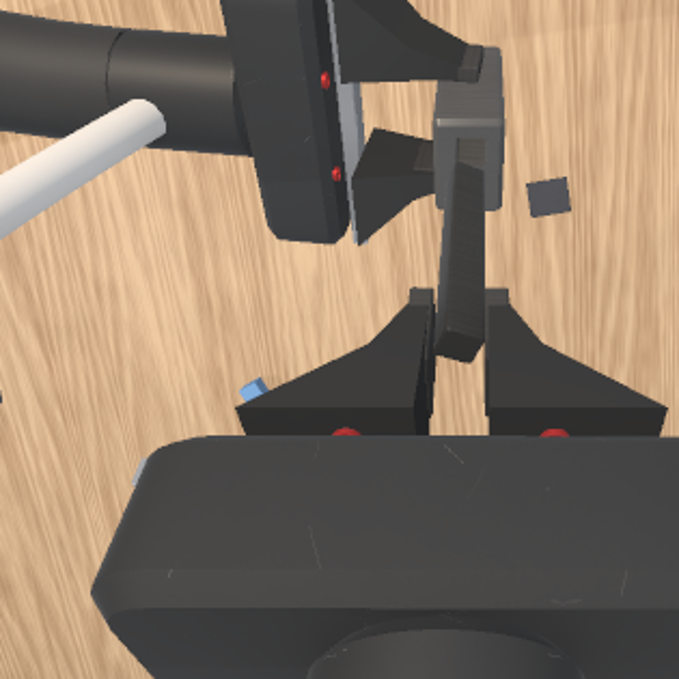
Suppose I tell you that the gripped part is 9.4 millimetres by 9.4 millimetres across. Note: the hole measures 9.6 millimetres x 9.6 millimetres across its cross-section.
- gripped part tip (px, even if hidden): (465, 178)
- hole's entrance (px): (470, 152)
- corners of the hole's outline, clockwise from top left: (454, 137), (487, 138), (486, 166), (455, 166)
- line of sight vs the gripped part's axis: 32°
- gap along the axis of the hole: 12 mm
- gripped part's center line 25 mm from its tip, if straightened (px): (463, 228)
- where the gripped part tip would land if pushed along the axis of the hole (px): (465, 157)
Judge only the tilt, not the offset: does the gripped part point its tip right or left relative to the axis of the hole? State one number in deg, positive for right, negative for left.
0
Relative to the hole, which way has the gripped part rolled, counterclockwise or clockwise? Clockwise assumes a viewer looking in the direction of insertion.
clockwise
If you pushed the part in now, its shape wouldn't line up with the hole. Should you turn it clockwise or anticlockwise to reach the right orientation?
Turn it anticlockwise.
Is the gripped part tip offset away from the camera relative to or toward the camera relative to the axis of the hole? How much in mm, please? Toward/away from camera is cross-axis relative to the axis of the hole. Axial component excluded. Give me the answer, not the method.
2 mm away
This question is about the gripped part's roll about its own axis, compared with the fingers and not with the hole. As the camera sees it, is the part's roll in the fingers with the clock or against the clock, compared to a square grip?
with the clock
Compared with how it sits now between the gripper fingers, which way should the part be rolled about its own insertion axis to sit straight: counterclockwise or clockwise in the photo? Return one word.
counterclockwise
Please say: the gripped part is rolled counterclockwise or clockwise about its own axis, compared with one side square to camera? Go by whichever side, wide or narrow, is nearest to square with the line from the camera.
clockwise
